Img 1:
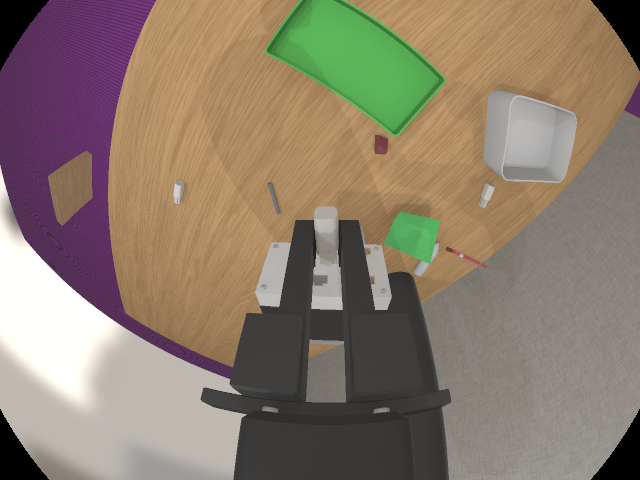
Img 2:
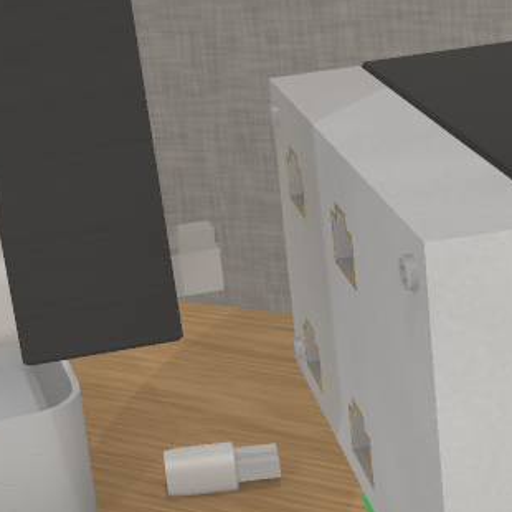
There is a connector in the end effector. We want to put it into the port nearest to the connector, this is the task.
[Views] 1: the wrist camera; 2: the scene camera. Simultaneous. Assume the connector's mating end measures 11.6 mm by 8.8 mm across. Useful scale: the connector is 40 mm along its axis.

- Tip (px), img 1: (328, 261)
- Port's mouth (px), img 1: (318, 279)
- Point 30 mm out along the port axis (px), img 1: (317, 249)
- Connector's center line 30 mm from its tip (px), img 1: (326, 225)
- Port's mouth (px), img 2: (343, 249)
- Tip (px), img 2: (216, 258)
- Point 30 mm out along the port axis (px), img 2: (145, 277)
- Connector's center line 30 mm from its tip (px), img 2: (24, 288)
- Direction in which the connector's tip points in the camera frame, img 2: [0.99, -0.15, 0.05]
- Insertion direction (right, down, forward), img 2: [0.99, -0.14, 0.01]
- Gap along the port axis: 18 mm
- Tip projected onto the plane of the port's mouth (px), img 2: (333, 241)
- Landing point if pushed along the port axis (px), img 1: (328, 278)
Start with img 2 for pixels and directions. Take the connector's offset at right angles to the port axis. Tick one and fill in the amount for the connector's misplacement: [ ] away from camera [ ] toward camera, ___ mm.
Away from camera, 7 mm
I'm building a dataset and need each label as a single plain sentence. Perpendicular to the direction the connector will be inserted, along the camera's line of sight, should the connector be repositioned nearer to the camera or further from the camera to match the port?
It should be repositioned nearer to the camera.
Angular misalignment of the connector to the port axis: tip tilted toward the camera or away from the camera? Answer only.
Away
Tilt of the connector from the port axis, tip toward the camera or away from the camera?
Away
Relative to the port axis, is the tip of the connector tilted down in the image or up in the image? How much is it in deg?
Up, 1.0 degrees
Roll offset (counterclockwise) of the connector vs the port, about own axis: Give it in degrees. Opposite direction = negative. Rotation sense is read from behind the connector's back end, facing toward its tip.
2.1
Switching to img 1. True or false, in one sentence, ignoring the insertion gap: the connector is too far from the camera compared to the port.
True, it is too far from the camera.
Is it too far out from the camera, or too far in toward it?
Too far out from the camera, 1 mm.
